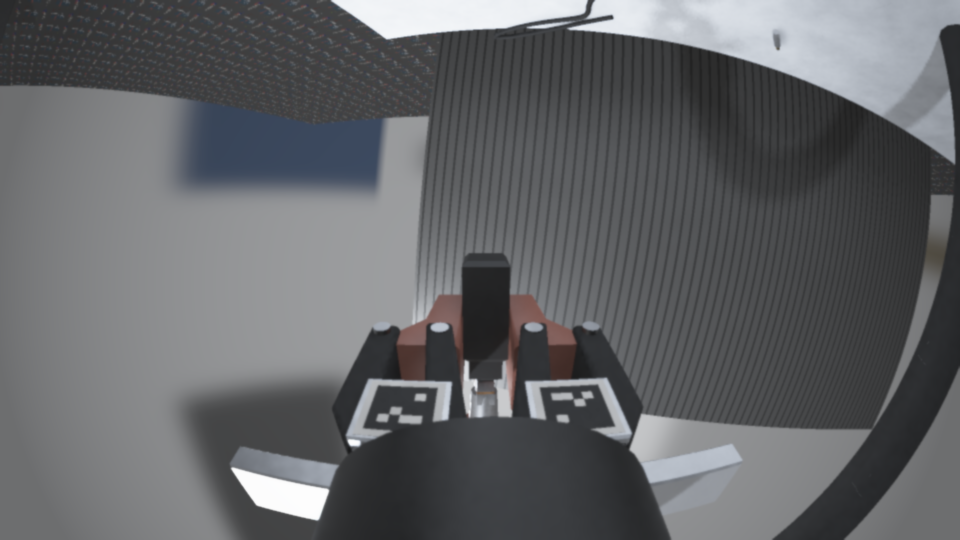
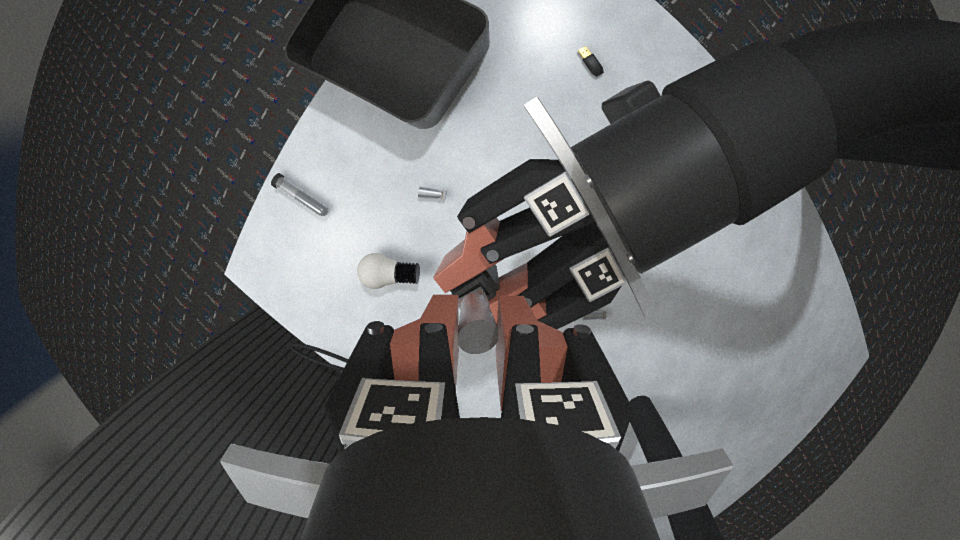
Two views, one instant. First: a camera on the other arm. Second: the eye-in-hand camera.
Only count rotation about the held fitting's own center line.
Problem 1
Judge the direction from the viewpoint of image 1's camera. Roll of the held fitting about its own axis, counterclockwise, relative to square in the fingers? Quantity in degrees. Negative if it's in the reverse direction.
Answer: -31.1
